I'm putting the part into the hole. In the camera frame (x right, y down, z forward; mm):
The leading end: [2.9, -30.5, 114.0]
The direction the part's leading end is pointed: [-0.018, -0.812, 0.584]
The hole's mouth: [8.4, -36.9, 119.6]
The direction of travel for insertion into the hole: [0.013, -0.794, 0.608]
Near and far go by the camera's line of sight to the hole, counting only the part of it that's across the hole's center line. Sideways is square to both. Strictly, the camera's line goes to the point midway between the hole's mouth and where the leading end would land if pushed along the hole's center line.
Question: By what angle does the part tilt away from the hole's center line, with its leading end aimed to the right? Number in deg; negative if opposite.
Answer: -2

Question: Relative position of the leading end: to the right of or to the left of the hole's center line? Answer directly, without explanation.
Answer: Left

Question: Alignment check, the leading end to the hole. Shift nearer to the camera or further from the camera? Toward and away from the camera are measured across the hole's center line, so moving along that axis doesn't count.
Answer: Further

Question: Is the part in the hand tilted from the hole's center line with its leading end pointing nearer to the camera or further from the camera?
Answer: Nearer
